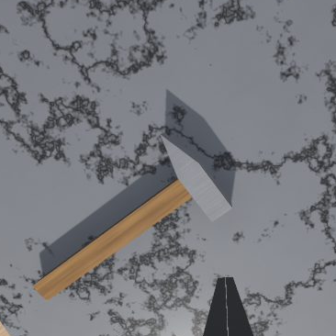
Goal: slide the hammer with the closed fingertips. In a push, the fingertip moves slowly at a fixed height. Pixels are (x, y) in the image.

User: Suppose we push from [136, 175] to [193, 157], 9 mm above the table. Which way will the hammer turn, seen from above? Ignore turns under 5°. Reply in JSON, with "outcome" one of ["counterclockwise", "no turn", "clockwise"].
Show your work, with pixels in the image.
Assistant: In the image, it goes mostly right.
The center of mass is at [188, 188].
The push's line passes above the center of mass.
Pushing right, above the center of mass, turns it clockwise.
Answer: {"outcome": "clockwise"}
